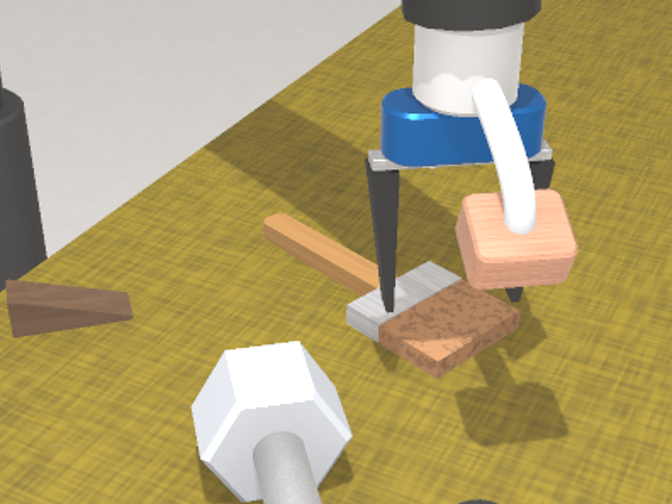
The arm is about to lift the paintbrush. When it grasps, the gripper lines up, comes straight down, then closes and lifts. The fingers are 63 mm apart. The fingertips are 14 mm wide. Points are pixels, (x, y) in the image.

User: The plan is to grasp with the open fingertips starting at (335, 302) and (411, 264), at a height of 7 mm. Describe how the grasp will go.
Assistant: It's held firmly, and lifts cleanly.
